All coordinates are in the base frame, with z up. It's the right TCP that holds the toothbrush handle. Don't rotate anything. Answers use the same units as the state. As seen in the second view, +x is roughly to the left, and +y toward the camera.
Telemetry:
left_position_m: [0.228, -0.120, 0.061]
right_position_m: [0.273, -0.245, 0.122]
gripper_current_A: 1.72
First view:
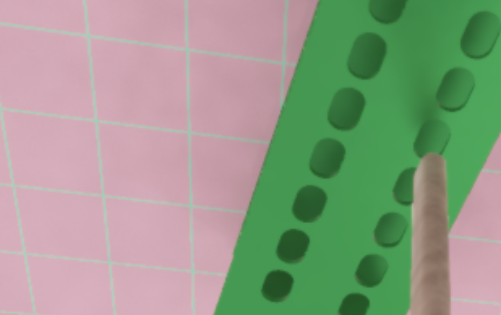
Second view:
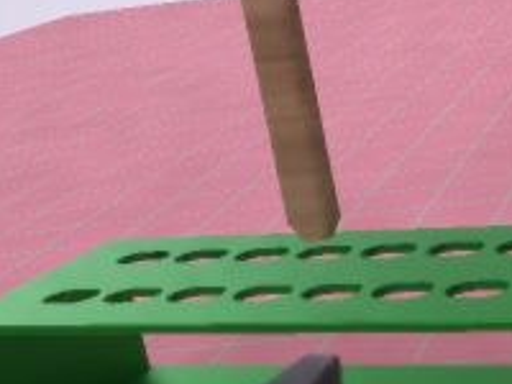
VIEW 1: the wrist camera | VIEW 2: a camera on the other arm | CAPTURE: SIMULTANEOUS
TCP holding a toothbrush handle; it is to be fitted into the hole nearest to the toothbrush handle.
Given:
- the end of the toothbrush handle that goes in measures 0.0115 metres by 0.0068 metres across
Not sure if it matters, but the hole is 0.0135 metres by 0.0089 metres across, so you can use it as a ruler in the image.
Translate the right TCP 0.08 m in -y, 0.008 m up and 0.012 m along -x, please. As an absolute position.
[0.261, -0.325, 0.130]
